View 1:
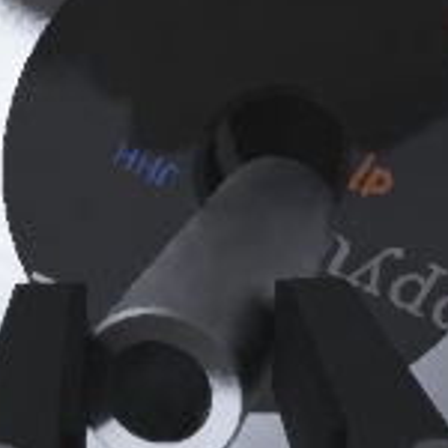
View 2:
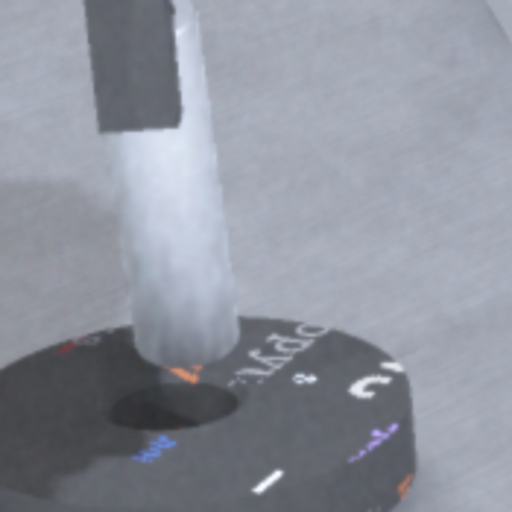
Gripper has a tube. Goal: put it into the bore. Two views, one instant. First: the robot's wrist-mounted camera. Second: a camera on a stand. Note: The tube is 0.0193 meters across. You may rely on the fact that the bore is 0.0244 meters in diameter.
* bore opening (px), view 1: [278, 170]
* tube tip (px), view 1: [274, 217]
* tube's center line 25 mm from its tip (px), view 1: [242, 265]
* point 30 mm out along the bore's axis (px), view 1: [294, 221]
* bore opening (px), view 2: [172, 399]
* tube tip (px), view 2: [187, 336]
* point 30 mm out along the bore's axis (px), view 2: [156, 250]
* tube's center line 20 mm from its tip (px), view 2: [174, 249]
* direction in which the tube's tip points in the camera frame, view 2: [0.17, 0.82, 0.55]
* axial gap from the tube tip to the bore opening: 13.1 mm
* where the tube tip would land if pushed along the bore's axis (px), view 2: [194, 401]
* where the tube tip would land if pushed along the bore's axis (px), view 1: [269, 195]
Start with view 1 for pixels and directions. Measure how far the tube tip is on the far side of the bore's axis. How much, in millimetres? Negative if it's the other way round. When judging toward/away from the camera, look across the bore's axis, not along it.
3.6
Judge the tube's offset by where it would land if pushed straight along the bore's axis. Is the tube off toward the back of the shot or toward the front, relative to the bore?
Toward the back
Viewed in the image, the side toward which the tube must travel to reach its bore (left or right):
Right
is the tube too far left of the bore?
yes
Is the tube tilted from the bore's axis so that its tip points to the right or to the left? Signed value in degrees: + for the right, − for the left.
13.6
